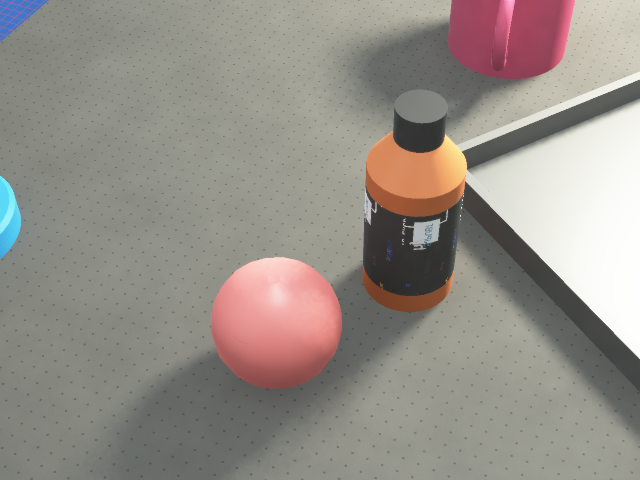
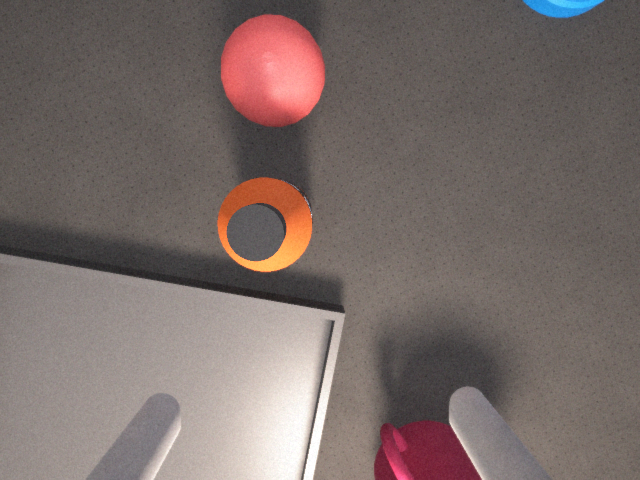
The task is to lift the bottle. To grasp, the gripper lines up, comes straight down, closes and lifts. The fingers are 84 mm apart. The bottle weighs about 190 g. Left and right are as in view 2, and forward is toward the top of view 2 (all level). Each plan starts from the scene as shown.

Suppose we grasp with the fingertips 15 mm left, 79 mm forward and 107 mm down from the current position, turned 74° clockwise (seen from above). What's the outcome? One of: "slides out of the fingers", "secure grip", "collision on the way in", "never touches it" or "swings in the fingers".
slides out of the fingers

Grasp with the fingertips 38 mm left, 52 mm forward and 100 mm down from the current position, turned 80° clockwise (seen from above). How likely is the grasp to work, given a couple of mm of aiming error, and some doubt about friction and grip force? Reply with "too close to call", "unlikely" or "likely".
too close to call

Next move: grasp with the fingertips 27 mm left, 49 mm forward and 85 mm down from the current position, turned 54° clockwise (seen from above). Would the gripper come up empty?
No
